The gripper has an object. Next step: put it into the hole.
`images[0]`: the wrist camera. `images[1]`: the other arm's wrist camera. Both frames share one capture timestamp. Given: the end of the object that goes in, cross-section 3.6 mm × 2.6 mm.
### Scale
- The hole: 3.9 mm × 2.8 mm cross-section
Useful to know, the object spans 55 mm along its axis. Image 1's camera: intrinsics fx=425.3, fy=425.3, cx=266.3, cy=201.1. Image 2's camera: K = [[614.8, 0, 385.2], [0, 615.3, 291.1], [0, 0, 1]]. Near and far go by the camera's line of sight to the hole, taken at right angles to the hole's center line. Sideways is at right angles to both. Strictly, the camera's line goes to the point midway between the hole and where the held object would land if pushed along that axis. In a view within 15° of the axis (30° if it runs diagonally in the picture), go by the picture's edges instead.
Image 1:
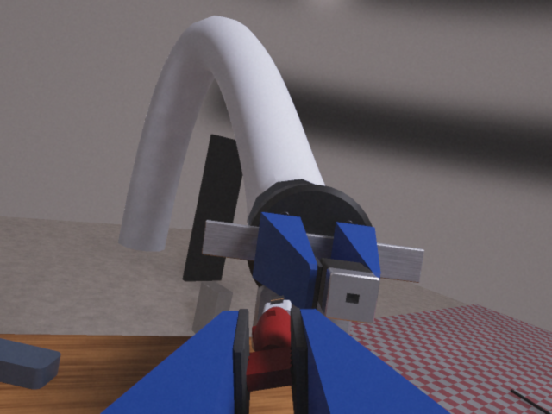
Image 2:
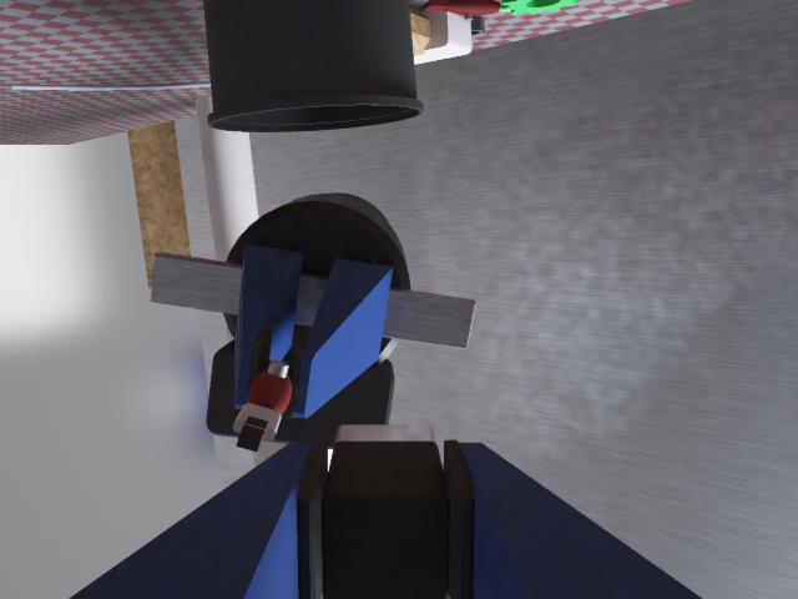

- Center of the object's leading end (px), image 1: [278, 300]
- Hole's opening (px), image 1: [352, 298]
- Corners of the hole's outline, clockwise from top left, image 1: [346, 292], [359, 294], [358, 304], [345, 302]
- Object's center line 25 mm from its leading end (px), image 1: [275, 325]
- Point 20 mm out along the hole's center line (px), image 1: [369, 320]
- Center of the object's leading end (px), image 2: [248, 442]
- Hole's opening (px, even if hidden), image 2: [385, 467]
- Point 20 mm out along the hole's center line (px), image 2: [385, 422]
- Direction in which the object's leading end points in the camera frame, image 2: [0.07, 0.09, -0.99]
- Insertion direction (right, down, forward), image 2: [0.00, 0.14, -0.99]
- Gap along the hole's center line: 4 mm
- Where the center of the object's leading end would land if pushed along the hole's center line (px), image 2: [242, 452]
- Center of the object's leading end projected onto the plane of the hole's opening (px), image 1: [277, 296]

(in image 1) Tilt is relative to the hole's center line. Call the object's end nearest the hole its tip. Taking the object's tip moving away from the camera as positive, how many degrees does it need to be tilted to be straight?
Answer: -4.6°

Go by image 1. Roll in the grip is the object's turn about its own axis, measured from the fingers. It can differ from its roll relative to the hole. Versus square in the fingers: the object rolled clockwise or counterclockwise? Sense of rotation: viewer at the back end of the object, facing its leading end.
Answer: Counterclockwise

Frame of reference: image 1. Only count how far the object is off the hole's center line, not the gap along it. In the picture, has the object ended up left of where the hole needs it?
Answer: Yes

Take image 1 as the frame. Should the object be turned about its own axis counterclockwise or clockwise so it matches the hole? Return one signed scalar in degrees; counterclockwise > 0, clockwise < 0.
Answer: -17.4

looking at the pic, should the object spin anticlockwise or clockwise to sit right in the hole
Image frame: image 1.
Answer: clockwise

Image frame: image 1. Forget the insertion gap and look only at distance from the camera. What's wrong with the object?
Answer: Too close to the camera.

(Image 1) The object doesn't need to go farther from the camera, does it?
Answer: Yes, it does.
